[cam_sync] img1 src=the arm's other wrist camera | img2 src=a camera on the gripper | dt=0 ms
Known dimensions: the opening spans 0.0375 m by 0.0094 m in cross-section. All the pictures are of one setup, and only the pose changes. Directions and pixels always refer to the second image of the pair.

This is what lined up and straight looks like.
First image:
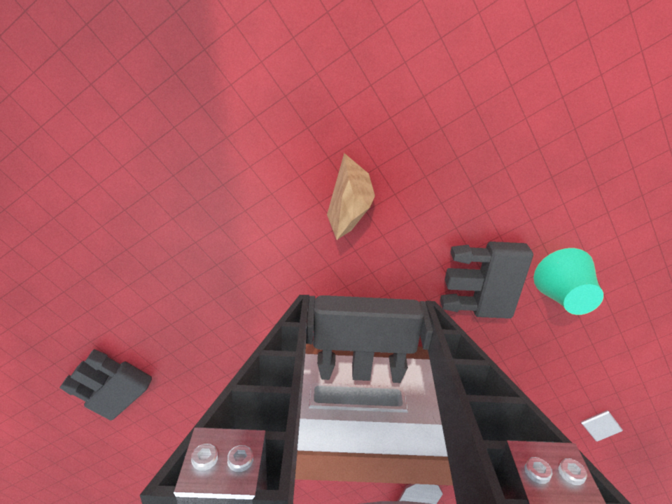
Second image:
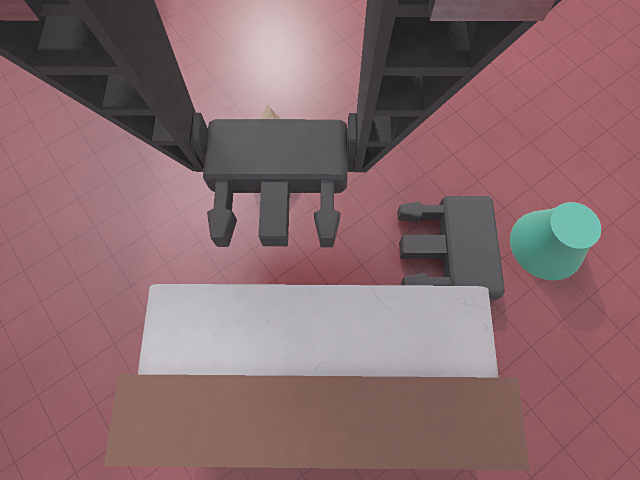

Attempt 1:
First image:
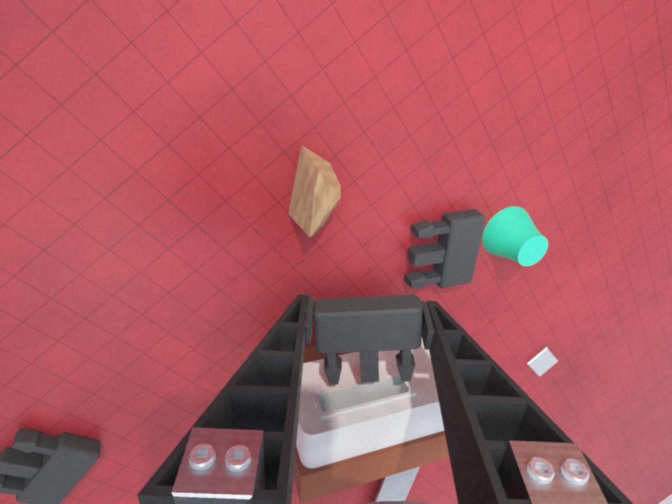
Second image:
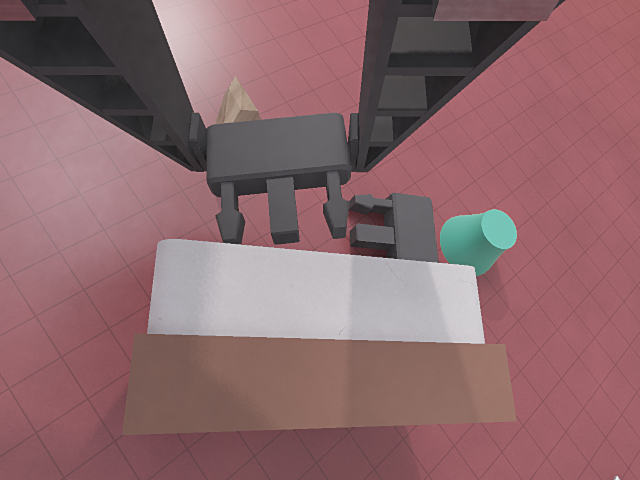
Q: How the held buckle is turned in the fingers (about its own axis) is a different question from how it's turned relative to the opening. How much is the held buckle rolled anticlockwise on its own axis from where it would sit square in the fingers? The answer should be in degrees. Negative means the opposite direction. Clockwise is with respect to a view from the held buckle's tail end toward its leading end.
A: 0
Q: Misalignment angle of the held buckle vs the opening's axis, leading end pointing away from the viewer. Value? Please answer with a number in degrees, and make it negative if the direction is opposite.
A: -3
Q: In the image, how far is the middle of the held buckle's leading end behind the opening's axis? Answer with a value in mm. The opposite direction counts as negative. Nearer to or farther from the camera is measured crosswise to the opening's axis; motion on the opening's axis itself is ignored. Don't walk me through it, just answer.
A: +3
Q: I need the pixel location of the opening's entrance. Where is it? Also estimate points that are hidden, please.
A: (276, 258)
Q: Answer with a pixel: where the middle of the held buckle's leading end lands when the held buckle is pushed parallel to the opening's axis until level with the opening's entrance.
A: (285, 262)
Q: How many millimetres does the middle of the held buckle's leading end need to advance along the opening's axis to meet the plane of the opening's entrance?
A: 6 mm

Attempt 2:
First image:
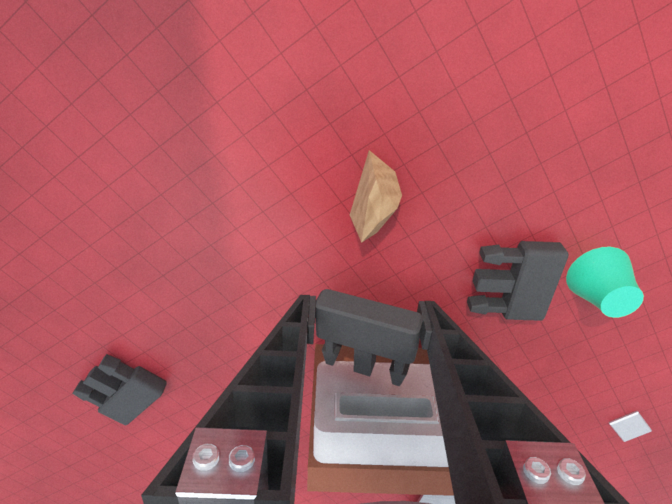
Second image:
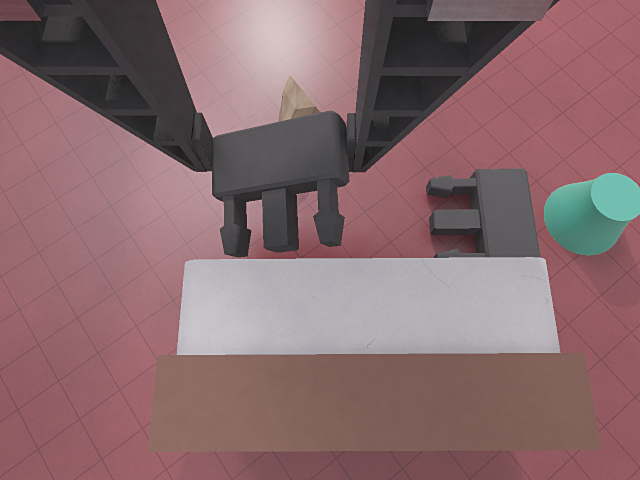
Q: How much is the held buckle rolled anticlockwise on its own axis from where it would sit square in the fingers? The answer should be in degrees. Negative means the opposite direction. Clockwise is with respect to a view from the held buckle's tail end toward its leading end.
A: -20
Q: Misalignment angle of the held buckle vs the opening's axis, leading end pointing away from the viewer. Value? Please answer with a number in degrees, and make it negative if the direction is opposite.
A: +6
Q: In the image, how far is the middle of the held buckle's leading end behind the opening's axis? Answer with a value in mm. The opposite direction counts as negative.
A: +14
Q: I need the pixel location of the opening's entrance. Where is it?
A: (311, 265)
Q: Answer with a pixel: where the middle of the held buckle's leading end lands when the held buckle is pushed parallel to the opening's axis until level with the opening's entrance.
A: (281, 277)
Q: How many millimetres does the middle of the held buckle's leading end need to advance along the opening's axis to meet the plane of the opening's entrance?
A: 8 mm

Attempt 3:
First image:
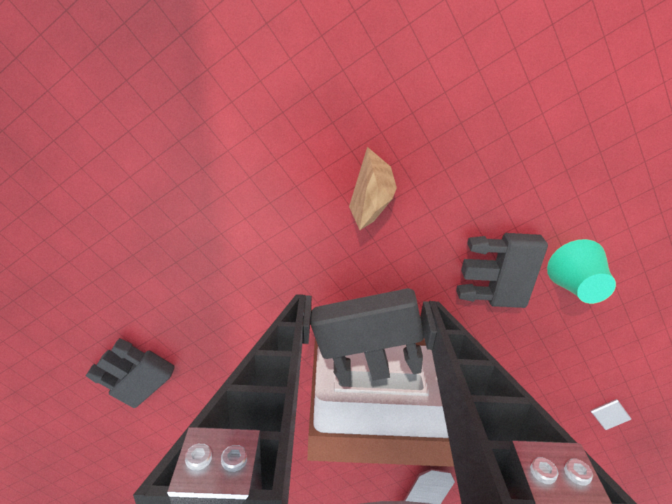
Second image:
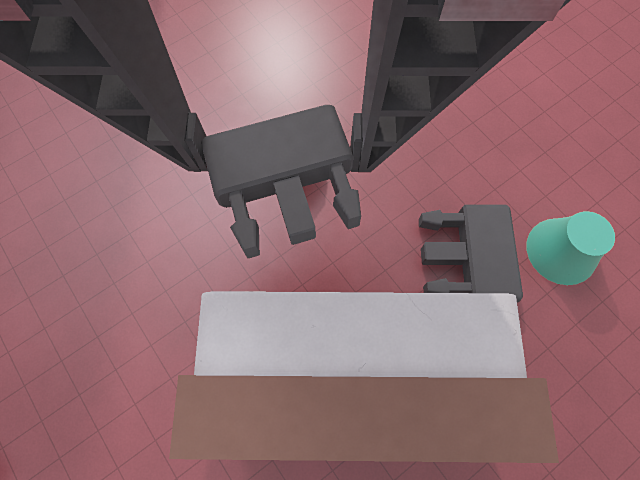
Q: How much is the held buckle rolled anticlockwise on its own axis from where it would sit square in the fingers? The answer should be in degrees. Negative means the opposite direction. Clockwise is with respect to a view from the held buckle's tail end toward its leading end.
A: 0
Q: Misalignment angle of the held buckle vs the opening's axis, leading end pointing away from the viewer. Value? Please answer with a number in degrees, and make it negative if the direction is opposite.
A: -1
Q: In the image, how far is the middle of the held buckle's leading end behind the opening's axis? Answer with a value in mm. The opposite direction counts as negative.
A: -9
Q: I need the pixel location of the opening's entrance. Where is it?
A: (311, 296)
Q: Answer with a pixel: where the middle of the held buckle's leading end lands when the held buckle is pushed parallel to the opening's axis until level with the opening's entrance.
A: (302, 289)
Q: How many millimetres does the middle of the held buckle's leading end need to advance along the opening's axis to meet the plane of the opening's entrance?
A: 14 mm
